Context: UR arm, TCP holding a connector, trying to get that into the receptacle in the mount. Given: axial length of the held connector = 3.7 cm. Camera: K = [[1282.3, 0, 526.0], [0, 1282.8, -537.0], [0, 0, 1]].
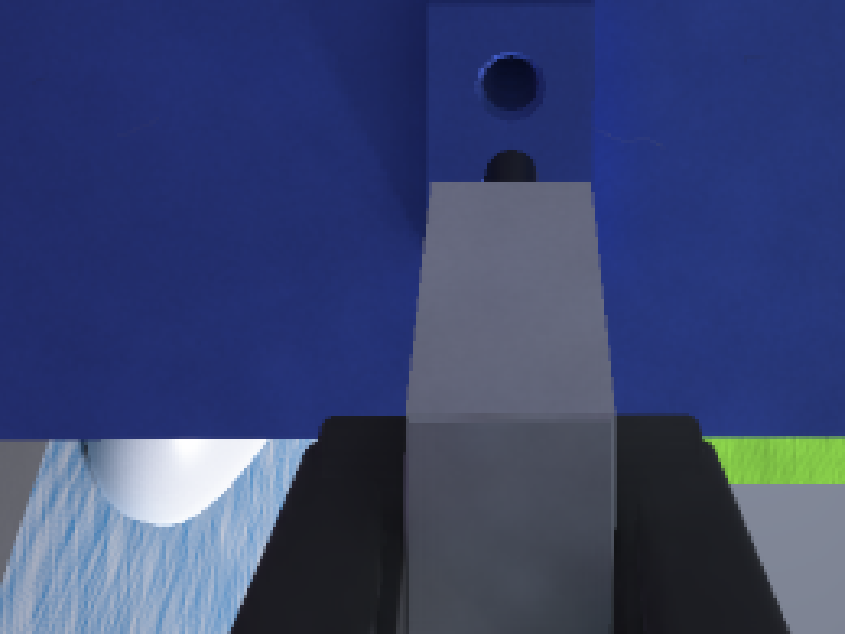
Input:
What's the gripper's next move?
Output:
It's lined up and straight, so push it straight in.

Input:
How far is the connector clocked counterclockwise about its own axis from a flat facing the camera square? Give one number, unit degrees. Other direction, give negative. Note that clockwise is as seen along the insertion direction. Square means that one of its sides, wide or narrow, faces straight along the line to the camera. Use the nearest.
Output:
0
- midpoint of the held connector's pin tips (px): (511, 240)
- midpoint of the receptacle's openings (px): (510, 144)
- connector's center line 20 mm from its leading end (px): (510, 405)
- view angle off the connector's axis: 32°
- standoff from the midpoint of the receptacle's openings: 16 mm
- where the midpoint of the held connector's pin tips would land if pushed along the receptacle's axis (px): (511, 144)
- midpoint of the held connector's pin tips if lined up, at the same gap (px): (510, 240)
